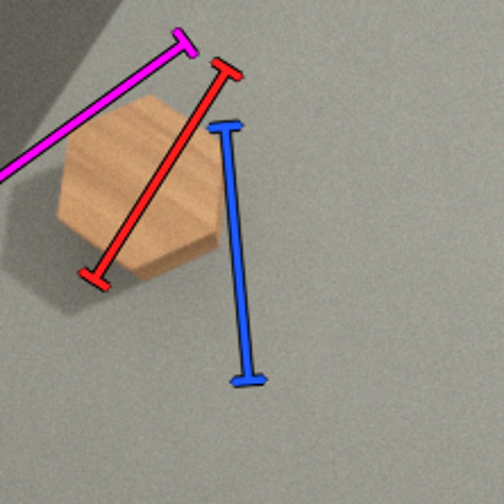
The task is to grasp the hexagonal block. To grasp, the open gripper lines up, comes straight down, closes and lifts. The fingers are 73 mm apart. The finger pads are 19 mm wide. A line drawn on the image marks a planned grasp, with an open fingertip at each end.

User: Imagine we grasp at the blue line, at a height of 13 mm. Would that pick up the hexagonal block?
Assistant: No.
